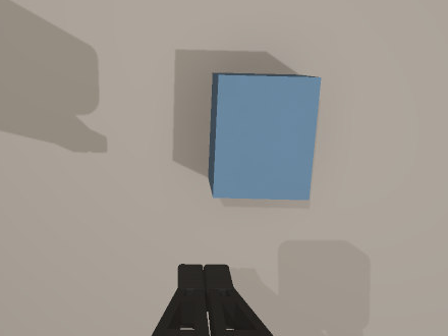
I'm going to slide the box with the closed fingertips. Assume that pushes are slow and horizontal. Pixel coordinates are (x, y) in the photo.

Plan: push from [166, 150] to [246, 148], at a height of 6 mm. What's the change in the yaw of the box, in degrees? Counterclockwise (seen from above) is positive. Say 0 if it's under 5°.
24

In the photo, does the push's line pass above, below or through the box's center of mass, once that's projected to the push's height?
Below it

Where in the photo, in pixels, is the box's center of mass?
[258, 133]

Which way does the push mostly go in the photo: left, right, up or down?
right
